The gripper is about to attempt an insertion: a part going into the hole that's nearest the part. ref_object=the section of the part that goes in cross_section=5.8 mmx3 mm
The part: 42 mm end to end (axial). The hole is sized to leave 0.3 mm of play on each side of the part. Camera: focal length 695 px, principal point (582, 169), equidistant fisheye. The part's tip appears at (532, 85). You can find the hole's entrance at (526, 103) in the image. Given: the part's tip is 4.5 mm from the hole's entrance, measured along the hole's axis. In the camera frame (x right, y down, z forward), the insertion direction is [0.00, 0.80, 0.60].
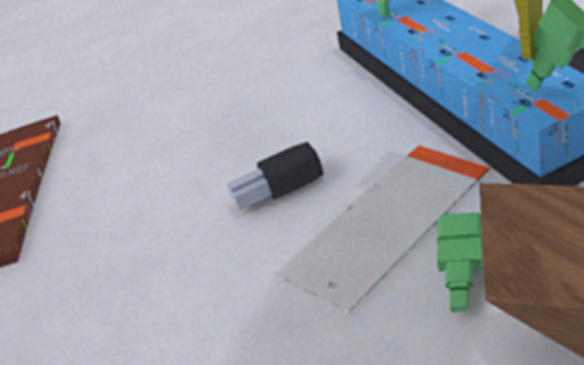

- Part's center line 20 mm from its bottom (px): (549, 52)
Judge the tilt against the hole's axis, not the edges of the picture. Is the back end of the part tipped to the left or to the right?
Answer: right
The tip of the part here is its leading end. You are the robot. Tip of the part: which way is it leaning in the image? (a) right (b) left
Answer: b
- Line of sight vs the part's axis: 43 deg
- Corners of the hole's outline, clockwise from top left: (517, 101), (524, 98), (535, 104), (527, 108)
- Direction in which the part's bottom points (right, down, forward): [-0.37, 0.51, 0.78]
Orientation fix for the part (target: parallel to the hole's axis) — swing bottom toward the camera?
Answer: Yes
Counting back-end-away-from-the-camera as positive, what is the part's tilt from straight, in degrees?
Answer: -22 degrees
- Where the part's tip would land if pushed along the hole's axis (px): (532, 95)
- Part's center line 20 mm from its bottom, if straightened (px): (530, 38)
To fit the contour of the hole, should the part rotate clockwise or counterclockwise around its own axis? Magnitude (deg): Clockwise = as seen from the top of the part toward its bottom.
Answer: Can't tell exactly from this view: somewhere between 33 deg clockwise and 9 deg counterclockwise. A closer look or another angle would help.
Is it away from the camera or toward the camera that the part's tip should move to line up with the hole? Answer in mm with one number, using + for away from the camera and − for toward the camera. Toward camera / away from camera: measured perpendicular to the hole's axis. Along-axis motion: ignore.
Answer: -5.2
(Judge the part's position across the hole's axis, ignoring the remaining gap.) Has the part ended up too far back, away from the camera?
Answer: Yes
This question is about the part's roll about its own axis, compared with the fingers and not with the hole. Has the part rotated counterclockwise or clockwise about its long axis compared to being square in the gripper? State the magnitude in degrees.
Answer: Hard to tell from this view: probably between 51 deg clockwise and 10 deg clockwise. I'd look again from closer, or from another side.
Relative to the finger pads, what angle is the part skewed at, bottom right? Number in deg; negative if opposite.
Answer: -27
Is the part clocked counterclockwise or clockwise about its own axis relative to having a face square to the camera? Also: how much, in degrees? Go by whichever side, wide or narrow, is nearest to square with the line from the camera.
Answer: Hard to tell from this view: probably between 48 deg clockwise and 7 deg clockwise. A closer look or another angle would help.
